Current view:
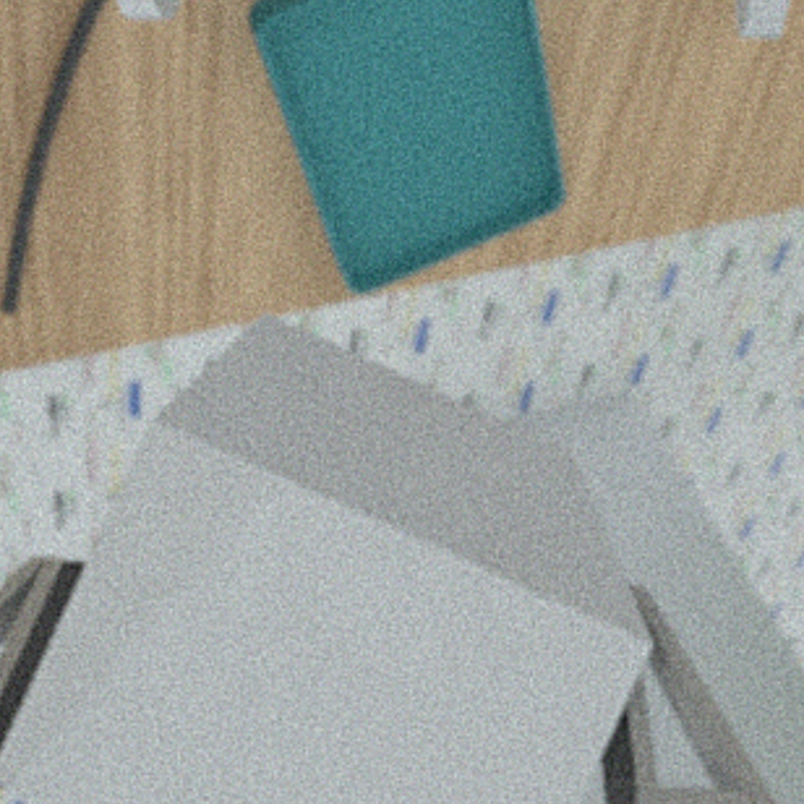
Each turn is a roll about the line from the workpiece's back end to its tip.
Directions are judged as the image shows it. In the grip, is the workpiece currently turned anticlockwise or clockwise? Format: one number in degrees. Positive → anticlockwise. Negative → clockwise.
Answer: -21.7
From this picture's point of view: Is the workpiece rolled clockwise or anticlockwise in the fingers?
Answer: clockwise
